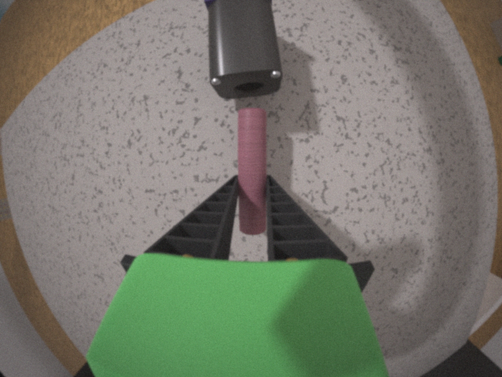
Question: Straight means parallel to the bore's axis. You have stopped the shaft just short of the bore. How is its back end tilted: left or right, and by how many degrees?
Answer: Left, 6°
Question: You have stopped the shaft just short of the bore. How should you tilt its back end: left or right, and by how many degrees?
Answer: Right, 6°
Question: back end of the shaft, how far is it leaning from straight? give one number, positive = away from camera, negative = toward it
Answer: +3°
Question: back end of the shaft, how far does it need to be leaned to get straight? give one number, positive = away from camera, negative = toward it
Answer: -3°
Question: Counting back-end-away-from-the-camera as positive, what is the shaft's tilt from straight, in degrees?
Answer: 3 degrees
